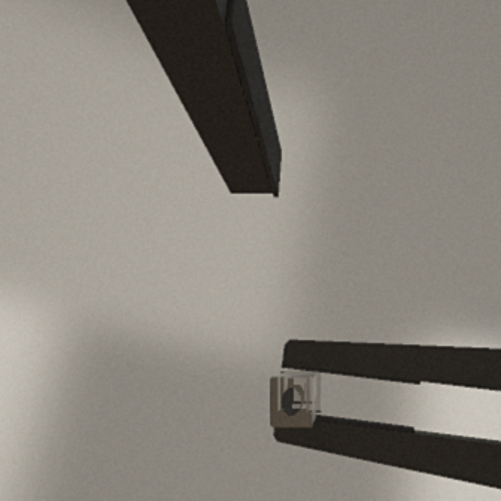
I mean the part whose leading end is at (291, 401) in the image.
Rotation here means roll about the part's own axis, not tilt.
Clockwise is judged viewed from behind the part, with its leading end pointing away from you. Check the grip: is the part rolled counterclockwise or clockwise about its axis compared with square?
clockwise
